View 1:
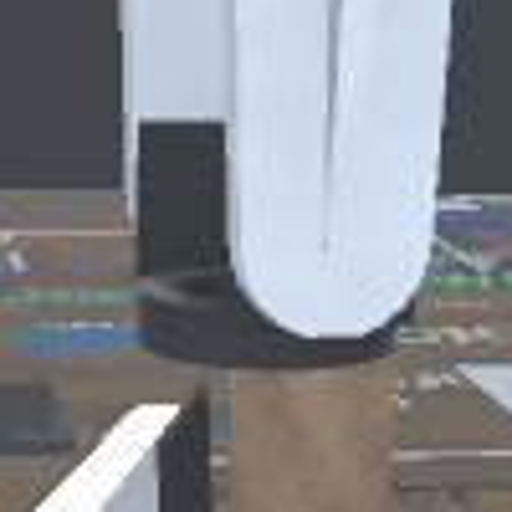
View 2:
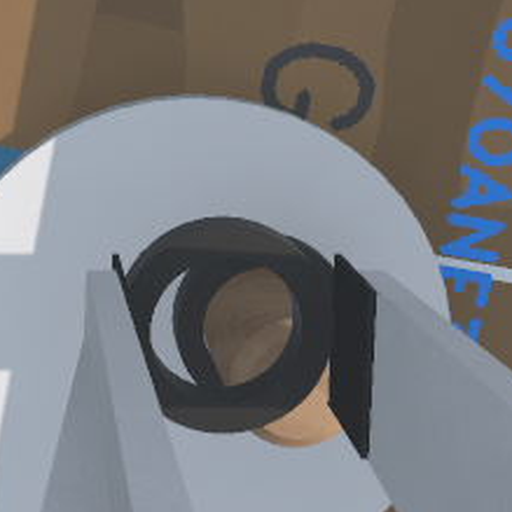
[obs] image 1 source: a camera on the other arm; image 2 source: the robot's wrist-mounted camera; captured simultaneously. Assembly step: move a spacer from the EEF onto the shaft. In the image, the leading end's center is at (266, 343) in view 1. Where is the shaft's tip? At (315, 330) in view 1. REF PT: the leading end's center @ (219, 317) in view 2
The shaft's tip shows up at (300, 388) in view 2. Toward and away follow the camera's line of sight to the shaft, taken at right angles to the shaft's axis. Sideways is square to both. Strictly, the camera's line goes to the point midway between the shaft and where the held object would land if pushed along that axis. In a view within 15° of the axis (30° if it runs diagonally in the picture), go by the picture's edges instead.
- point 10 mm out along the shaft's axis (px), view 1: (318, 241)
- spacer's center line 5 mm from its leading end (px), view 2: (225, 329)
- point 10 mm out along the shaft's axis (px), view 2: (317, 417)
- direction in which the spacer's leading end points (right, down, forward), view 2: [0.00, -0.20, 0.98]
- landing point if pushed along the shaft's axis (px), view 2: (218, 314)
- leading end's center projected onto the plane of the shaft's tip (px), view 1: (265, 355)
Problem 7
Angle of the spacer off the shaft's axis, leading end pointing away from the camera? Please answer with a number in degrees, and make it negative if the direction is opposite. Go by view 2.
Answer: 0
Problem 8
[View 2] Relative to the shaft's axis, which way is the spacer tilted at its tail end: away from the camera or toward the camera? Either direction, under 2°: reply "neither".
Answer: neither
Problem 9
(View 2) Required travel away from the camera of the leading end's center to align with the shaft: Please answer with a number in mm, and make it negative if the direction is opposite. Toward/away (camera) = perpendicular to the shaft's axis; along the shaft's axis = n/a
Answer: 14.2
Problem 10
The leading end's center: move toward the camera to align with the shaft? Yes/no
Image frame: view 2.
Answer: no
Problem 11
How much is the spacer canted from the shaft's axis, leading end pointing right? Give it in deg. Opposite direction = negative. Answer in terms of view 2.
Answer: 0
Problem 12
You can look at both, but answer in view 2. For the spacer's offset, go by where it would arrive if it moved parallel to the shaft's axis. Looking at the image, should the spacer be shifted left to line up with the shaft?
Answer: No
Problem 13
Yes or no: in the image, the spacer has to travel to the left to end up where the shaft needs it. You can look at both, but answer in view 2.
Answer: No
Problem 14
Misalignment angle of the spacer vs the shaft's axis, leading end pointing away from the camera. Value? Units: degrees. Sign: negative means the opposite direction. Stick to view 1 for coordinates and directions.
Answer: 0
